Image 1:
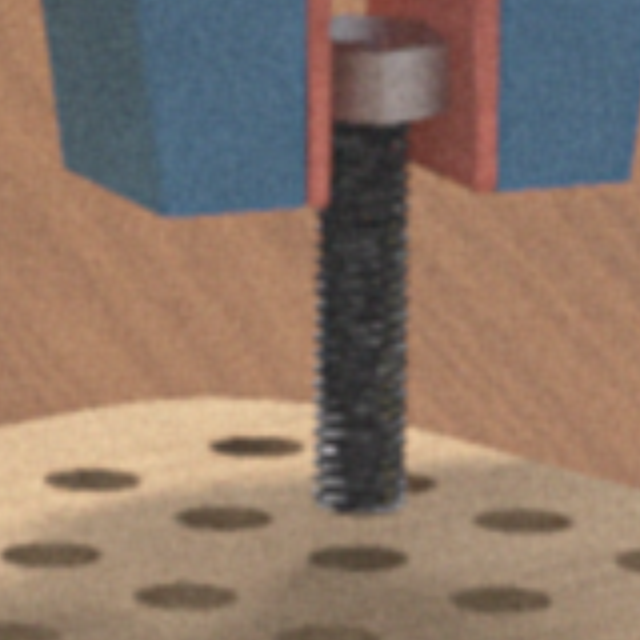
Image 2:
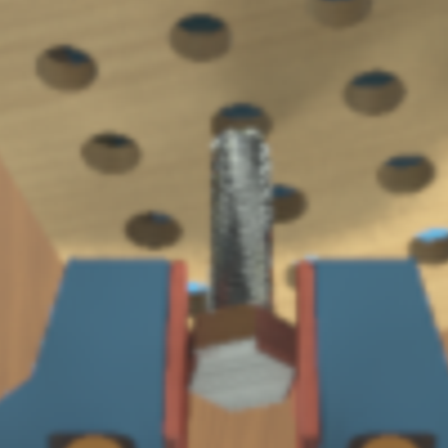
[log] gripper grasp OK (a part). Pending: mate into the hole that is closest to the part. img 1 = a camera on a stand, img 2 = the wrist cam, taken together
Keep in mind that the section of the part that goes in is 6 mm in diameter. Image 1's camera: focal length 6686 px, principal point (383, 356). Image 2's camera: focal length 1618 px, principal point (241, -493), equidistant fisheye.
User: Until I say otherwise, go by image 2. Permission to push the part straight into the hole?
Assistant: Yes. It's lined up and straight, so push it straight in.
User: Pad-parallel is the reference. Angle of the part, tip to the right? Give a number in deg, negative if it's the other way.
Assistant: 0
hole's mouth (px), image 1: (358, 558)
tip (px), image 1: (359, 505)
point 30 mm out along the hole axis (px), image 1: (365, 73)
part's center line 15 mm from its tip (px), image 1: (361, 264)
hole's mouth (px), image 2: (241, 125)
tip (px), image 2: (241, 148)
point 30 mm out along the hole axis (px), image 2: (240, 356)
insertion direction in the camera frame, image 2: [0.00, -0.37, 0.93]
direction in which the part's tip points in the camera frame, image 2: [0.00, -0.37, 0.93]
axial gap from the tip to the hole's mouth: 3.3 mm
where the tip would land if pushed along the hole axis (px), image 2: (241, 125)
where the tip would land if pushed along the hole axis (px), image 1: (358, 558)
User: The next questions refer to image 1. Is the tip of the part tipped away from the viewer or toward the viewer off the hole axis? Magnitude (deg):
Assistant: 0 deg
